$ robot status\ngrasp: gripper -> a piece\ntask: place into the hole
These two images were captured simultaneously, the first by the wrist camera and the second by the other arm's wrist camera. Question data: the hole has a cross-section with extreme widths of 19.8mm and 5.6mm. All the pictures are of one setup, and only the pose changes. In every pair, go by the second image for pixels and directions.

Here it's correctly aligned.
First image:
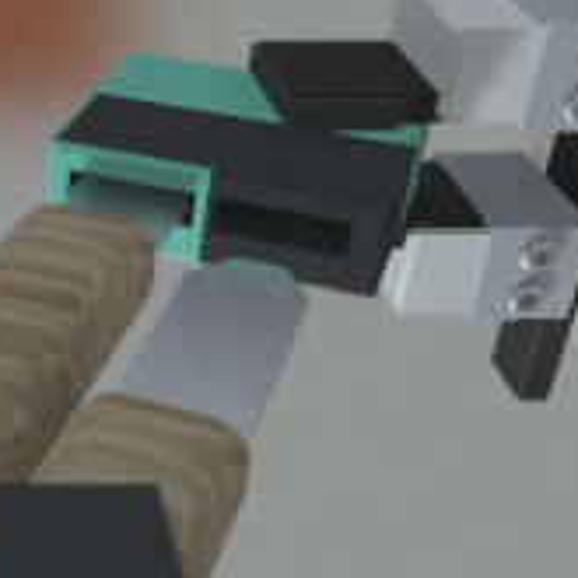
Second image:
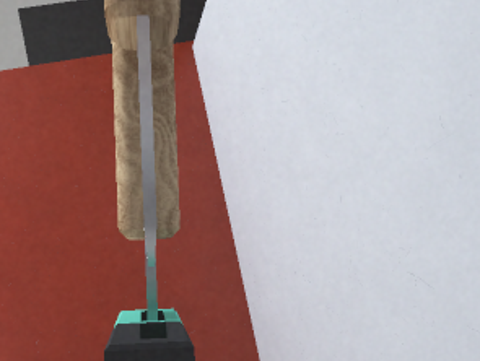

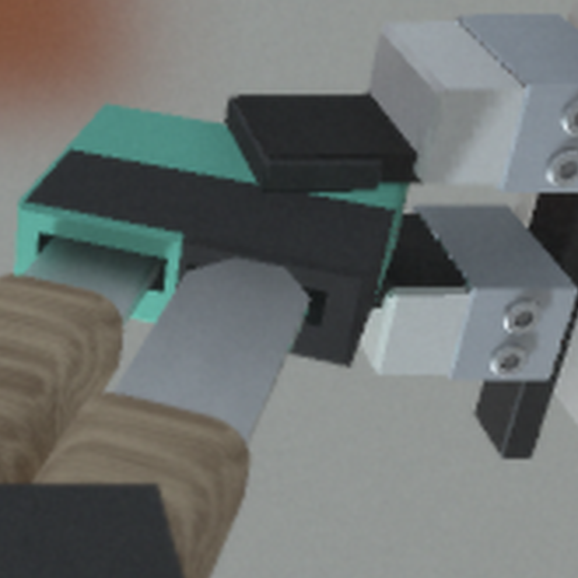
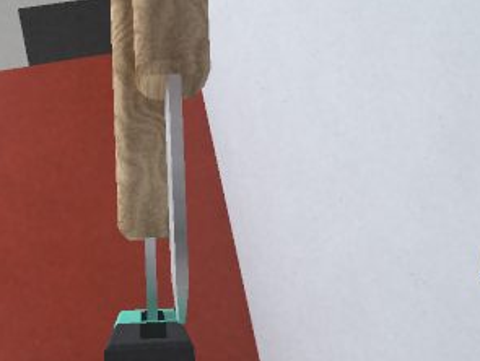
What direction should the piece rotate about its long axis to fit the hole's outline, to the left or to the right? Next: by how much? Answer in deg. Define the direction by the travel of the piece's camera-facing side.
0°
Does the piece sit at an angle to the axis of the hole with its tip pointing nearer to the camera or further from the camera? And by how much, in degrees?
0°
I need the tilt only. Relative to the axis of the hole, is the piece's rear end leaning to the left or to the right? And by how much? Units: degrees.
0°
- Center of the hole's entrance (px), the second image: [153, 329]

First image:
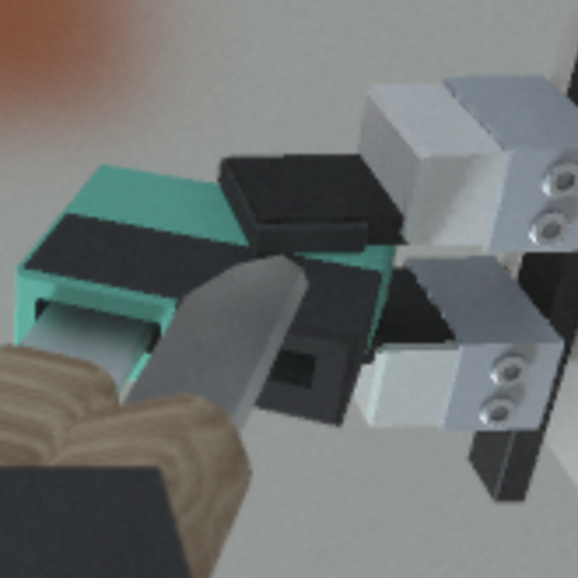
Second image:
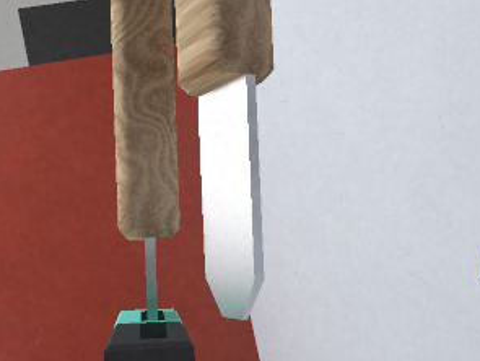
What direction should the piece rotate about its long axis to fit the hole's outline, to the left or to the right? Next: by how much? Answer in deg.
27° left
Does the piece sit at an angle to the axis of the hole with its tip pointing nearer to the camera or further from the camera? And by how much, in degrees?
0°
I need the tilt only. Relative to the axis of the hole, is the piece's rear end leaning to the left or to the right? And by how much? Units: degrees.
0°
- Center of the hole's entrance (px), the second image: [153, 329]
